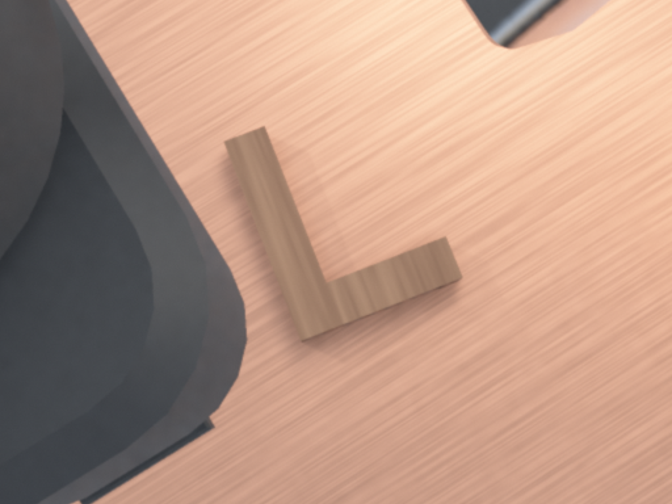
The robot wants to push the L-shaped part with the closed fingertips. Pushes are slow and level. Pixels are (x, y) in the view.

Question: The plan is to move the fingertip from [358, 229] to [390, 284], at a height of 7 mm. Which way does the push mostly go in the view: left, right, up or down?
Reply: down

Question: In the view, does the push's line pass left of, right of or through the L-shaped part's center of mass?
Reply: Right of it

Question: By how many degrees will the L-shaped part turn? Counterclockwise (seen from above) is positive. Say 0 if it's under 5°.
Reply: -8
